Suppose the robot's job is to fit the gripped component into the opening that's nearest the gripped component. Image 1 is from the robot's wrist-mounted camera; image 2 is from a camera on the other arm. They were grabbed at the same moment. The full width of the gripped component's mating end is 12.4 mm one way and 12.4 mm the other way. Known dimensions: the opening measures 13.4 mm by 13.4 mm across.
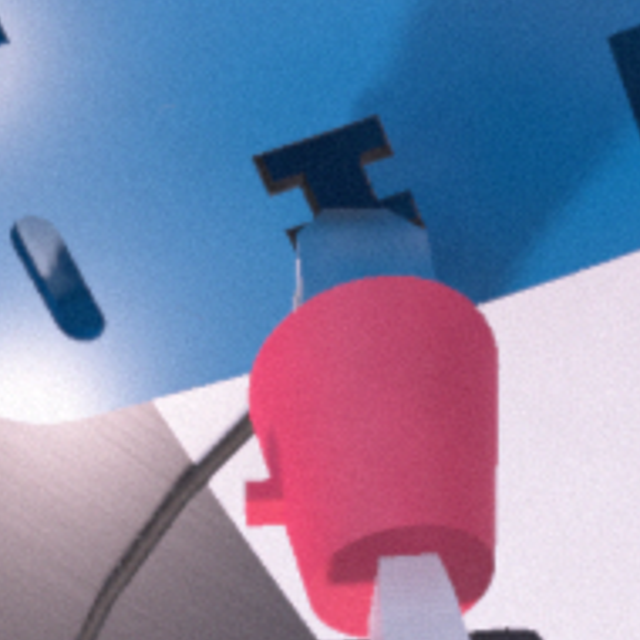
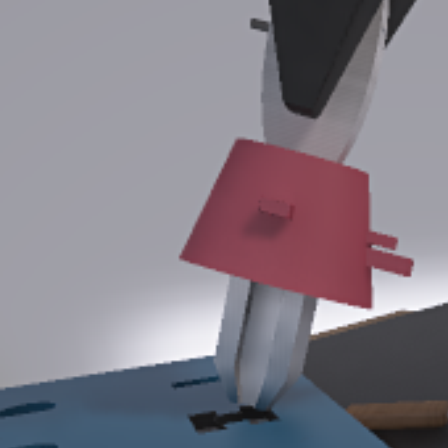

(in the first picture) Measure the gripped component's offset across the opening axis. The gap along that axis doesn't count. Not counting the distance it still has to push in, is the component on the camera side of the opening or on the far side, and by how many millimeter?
On the far side, 3 mm.

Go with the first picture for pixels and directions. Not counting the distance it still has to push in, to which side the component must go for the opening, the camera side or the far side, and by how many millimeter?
To the camera side, 3 mm.

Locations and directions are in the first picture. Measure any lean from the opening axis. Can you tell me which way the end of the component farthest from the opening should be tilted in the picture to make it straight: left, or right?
Left

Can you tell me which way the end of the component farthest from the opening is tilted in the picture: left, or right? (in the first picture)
Right

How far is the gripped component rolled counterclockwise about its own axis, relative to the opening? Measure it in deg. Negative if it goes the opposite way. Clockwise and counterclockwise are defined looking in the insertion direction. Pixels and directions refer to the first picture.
-24.9

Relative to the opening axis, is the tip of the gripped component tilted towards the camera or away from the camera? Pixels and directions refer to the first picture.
towards

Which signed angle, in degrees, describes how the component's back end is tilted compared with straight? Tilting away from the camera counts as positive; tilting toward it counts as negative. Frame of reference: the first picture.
+18.5°
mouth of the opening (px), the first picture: (338, 193)
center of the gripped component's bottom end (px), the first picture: (351, 229)
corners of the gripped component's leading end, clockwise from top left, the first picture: (323, 209), (383, 207), (379, 248), (320, 249)
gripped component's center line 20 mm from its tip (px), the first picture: (373, 387)
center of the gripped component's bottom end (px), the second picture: (251, 404)
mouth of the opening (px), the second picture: (232, 417)
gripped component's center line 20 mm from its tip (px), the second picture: (275, 286)
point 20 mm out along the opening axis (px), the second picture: (212, 298)
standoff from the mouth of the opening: 2 mm
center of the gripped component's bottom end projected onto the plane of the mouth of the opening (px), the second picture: (252, 413)
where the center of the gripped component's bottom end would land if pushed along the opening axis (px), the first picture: (352, 221)

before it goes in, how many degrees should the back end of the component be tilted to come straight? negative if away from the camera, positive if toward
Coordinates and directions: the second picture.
+3.6°

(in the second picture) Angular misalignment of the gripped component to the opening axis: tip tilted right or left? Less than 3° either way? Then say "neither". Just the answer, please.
left
